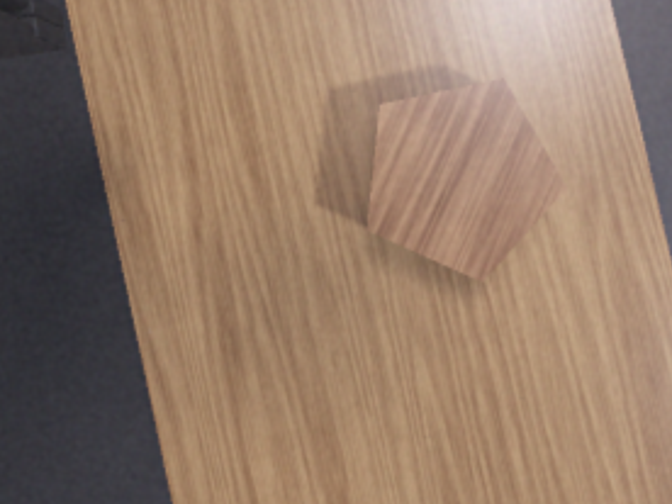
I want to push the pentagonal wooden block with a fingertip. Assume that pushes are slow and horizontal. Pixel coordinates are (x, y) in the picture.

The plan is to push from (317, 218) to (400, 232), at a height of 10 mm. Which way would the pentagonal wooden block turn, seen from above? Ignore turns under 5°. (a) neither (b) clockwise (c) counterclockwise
c
